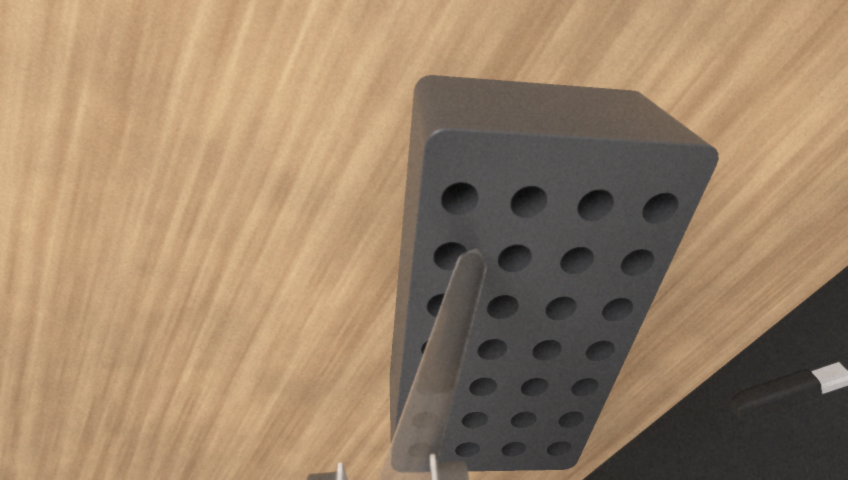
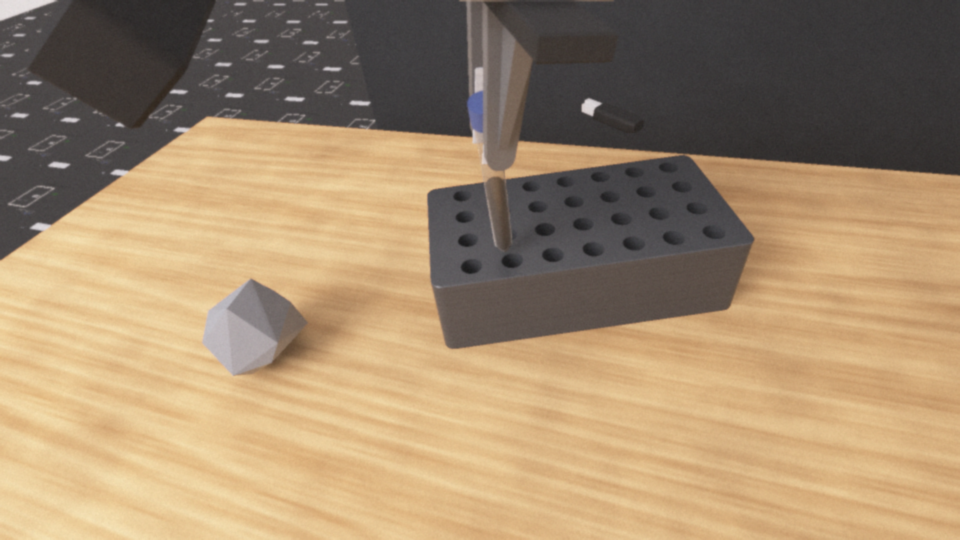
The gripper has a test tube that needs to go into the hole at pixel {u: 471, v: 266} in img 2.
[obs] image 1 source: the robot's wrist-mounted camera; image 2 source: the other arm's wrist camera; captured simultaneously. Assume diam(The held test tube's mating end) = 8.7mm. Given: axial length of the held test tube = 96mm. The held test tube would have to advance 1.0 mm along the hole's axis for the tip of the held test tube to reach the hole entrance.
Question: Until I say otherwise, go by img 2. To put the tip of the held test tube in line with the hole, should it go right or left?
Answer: left

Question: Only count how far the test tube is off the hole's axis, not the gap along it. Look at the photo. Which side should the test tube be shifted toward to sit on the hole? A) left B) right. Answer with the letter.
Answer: A

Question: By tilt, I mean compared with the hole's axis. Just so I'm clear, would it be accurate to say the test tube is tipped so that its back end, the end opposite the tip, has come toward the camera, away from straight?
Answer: Yes

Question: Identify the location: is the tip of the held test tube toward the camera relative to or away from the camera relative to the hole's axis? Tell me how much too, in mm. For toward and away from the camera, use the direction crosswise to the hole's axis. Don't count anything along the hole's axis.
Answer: 7.7 mm away

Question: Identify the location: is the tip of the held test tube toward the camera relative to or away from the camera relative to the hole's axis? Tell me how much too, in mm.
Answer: 7.7 mm away

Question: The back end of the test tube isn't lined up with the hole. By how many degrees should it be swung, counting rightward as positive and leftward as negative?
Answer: +2°

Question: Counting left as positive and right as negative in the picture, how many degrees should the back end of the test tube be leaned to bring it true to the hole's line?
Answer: -2°
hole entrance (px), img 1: (459, 198)
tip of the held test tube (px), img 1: (475, 251)
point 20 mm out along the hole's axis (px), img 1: (470, 239)
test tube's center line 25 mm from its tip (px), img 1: (460, 300)
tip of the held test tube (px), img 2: (504, 250)
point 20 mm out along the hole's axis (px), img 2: (466, 234)
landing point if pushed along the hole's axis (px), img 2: (504, 251)
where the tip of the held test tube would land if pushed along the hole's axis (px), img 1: (475, 249)

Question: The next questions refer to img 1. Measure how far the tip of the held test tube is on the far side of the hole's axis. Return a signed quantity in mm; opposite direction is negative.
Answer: 18.5
